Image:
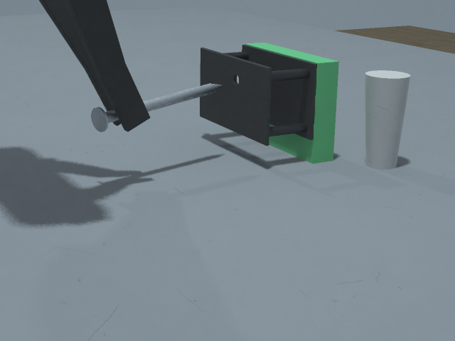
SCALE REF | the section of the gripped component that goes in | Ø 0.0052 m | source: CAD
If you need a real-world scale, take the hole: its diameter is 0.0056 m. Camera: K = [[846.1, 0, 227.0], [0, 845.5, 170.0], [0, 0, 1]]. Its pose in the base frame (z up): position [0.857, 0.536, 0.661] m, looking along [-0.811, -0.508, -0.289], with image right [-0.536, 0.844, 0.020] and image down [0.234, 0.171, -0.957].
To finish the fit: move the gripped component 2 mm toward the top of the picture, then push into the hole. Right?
Not yet. Swing the gripped component's tail end 7.6 degrees toward the top of the picture and 13.8 degrees further from the camera, pivoting on its tip. Then make that move, and slide it straight in.

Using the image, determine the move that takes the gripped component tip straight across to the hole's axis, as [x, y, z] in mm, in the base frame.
[-0.1, -0.2, 2.2]

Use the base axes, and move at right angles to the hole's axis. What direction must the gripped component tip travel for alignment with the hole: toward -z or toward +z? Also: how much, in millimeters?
+z, 2 mm
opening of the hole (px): (236, 79)
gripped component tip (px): (221, 85)
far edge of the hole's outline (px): (233, 80)
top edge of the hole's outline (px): (235, 74)
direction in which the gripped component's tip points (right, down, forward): [0.71, -0.26, 0.66]
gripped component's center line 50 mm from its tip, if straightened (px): (131, 93)
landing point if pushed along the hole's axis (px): (236, 84)
